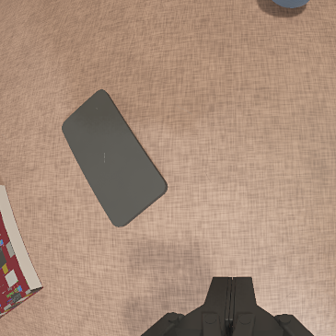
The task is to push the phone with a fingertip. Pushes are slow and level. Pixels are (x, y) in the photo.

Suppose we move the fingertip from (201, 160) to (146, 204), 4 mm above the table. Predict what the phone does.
It slides, and turns clockwise by about 20° (seen from above).
